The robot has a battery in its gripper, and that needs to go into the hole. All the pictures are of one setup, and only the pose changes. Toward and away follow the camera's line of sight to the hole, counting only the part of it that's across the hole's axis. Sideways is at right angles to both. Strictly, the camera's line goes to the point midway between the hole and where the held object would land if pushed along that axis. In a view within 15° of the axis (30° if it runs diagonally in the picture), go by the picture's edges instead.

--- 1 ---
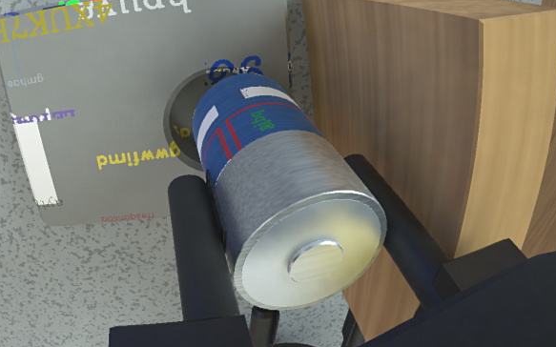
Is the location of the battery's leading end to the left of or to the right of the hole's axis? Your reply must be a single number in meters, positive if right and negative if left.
0.0068
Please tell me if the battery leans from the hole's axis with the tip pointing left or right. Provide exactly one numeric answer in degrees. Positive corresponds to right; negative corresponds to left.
-1

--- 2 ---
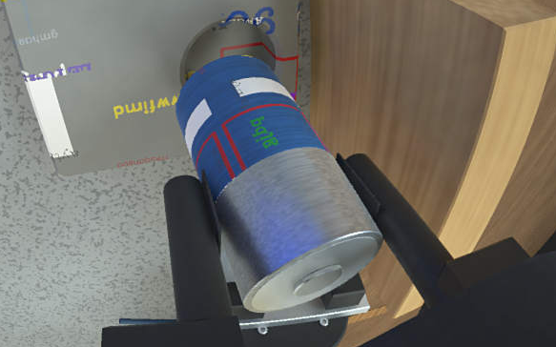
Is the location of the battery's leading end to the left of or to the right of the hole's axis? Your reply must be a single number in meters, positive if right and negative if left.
-0.0069

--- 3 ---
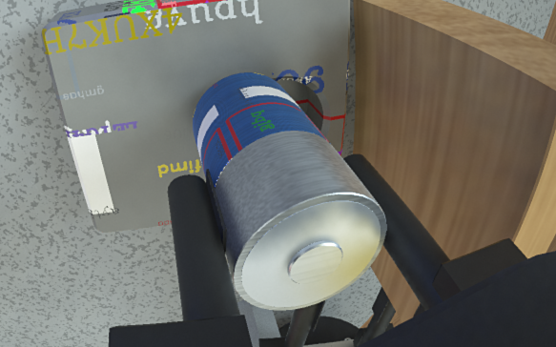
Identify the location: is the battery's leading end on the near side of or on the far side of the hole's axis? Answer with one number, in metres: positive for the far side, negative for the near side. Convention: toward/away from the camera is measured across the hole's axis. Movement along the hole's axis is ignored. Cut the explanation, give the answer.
-0.0114
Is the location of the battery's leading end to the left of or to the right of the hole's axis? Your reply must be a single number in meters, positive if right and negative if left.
-0.0092
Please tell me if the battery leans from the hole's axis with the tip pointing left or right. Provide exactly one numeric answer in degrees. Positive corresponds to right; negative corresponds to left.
0

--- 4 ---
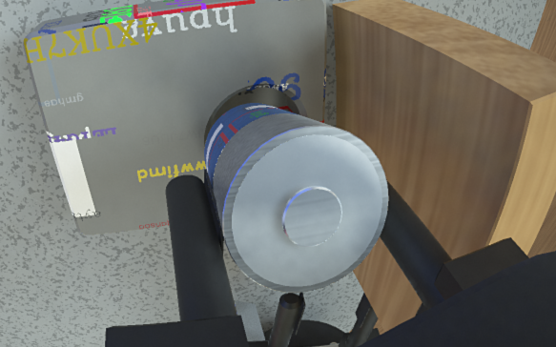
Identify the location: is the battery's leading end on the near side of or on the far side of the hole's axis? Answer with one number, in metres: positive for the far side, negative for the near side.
0.0014
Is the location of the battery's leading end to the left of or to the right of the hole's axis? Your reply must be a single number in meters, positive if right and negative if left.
-0.0042

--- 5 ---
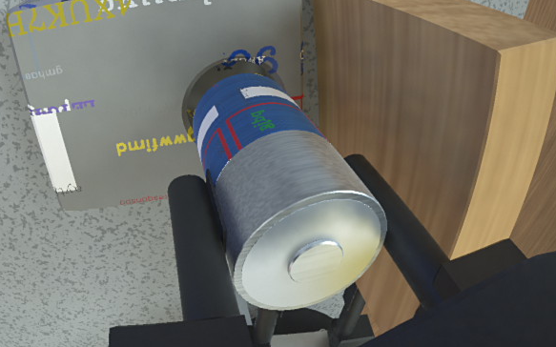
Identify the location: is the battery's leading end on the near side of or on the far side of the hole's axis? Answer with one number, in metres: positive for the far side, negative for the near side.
0.0000
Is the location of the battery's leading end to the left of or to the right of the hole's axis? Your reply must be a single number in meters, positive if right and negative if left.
0.0000
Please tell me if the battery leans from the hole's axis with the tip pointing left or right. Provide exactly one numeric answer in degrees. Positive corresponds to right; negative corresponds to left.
0

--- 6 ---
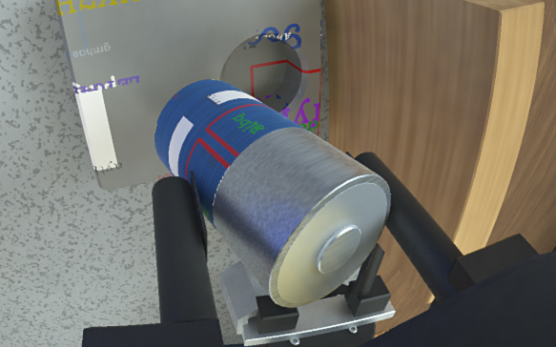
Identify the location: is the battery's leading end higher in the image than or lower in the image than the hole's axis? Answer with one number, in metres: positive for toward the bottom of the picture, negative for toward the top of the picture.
0.0069
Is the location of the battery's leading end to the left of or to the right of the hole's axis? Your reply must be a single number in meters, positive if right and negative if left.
-0.0304
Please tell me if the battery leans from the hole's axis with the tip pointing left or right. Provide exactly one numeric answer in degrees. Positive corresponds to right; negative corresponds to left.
-12
